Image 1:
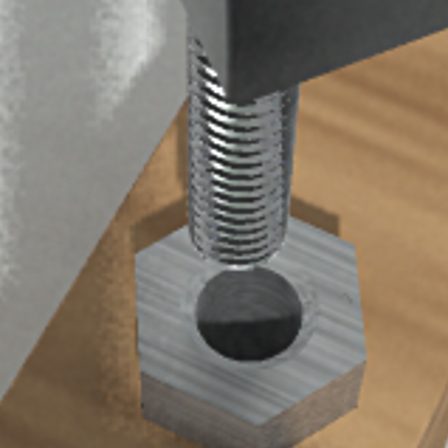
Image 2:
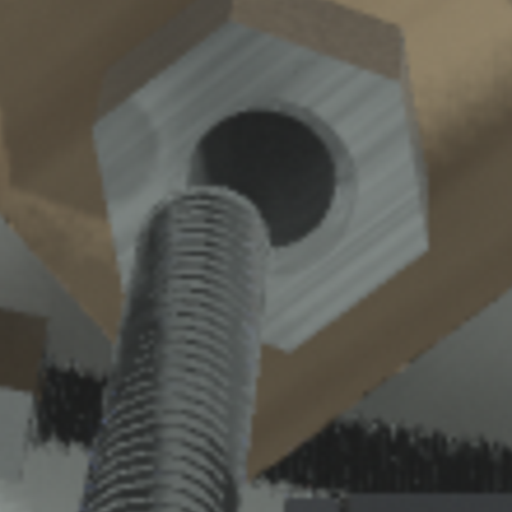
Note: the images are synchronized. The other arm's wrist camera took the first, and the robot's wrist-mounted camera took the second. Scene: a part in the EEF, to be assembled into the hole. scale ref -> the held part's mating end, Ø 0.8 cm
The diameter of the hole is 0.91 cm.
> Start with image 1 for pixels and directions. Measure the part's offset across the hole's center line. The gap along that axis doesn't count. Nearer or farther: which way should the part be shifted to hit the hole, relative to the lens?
Nearer
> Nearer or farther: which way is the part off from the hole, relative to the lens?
Farther
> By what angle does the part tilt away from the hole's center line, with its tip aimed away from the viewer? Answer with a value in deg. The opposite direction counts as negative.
-0.3
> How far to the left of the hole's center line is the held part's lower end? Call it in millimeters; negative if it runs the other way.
1.3
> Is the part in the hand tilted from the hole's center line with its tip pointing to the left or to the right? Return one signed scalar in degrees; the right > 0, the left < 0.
0.1
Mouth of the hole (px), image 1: [249, 306]
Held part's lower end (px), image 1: [237, 229]
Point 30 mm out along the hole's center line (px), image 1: [261, 113]
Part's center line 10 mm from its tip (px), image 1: [240, 165]
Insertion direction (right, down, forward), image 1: [-0.05, 0.47, 0.88]
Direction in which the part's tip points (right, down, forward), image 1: [-0.05, 0.47, 0.88]
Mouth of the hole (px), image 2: [260, 188]
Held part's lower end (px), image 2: [205, 245]
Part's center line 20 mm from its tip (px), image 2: [179, 396]
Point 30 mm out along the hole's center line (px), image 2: [233, 407]
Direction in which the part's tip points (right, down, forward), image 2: [0.05, -0.26, 0.97]
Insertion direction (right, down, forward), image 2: [0.04, -0.26, 0.97]
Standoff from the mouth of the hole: 8.7 mm
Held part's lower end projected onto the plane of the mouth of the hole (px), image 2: [214, 188]
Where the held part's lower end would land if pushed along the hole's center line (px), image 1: [235, 279]
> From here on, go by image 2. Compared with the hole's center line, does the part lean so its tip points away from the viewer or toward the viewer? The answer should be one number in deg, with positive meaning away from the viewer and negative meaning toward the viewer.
0.0
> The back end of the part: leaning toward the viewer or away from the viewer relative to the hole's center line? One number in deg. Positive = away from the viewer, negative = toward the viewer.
0.0
